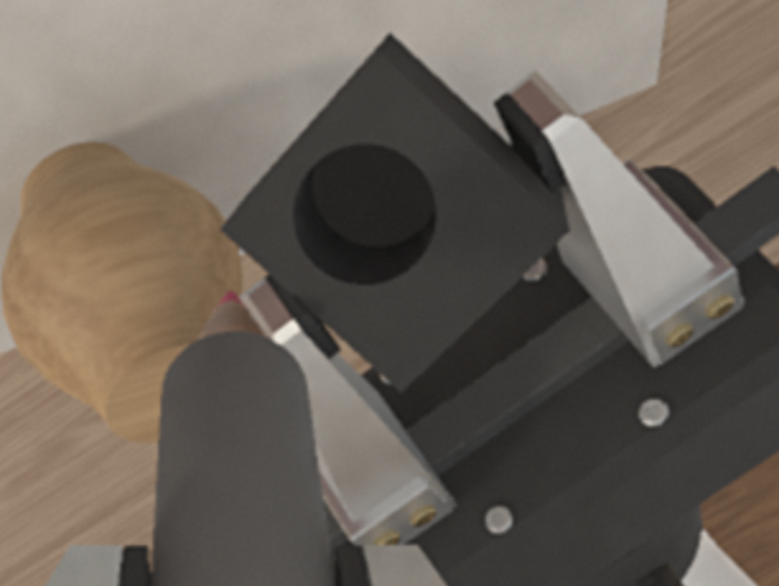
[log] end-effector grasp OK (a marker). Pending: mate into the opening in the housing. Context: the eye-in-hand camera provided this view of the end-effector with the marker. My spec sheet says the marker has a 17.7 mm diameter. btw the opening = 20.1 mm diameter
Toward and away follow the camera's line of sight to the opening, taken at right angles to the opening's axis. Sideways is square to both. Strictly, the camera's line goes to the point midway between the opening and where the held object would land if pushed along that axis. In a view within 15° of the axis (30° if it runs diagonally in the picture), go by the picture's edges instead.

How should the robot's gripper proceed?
Tilt the marker's tail end 14 degrees left and 3 degrees toward the camera, pivoting on its leading end. Shift the marker 11 mm right and 16 mm toward the camera. Then guide it straight in.
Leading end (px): [230, 296]
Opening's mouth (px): [364, 215]
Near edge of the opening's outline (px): [398, 151]
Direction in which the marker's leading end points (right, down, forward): [0.02, -0.53, 0.85]
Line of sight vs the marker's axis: 26 degrees
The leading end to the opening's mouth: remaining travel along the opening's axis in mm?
Can't tell exactly when looking along the axis: about 2 to 22 mm. A side view would help.
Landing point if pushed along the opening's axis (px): [245, 273]
